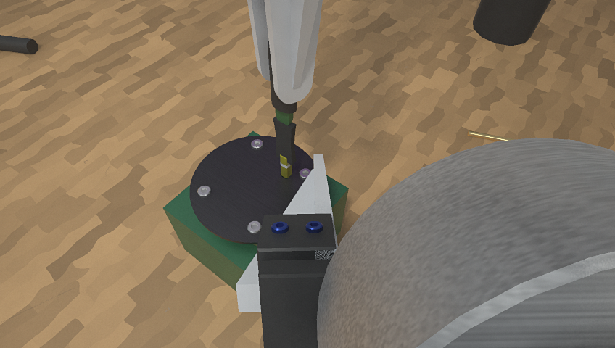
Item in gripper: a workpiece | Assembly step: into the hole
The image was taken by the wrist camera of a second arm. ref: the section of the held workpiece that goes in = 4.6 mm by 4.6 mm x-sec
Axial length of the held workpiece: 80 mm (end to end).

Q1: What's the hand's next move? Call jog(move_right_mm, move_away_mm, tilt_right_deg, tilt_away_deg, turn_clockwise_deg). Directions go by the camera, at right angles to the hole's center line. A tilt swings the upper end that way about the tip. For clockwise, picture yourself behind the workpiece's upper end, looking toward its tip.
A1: jog(-0.2, 0.2, 0, 0, 1)
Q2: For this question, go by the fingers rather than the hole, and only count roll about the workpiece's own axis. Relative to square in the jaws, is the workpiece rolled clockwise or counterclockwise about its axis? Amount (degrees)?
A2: Can't tell exactly from this view: somewhere between 2° counterclockwise and 37° counterclockwise. I'd look again from closer, or from another side.
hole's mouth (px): [286, 174]
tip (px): [286, 174]
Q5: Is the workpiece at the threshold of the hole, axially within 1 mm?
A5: yes
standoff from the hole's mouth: 0 mm
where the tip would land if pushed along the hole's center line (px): [286, 174]
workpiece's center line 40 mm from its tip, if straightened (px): [284, 121]
